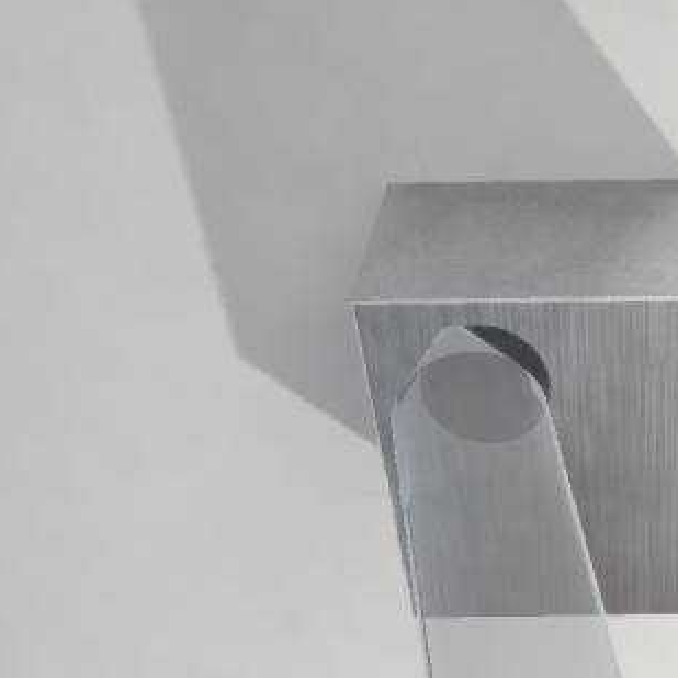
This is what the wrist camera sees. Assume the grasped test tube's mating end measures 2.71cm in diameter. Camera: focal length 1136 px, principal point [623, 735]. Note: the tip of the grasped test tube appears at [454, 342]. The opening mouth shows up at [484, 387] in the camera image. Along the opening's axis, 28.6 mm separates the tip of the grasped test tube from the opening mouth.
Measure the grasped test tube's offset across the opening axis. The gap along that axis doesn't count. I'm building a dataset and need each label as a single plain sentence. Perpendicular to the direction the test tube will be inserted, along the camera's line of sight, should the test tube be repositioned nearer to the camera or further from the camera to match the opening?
It should be repositioned further from the camera.
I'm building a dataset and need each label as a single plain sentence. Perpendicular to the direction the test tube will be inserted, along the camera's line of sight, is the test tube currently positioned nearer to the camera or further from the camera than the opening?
It is positioned nearer to the camera.
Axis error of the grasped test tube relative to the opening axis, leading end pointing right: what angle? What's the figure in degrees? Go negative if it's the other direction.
-12.0
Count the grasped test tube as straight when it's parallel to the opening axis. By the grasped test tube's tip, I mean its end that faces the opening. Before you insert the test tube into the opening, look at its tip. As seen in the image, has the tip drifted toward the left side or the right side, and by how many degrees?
The left side, 12.0 degrees
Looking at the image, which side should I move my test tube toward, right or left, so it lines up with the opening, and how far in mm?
Right, 7.2 mm
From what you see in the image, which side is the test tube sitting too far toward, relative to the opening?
The left
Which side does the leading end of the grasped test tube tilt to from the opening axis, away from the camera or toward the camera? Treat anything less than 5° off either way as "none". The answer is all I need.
none
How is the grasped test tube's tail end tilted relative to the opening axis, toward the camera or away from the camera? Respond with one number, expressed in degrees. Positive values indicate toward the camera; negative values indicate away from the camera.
-1.5
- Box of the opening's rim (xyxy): [418, 325, 550, 443]
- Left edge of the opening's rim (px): [418, 373]
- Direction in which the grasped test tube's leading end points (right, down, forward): [-0.20, -0.77, 0.60]
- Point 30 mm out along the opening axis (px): [473, 465]
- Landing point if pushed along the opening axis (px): [467, 271]
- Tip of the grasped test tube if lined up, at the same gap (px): [474, 461]
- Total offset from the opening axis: 26.2 mm
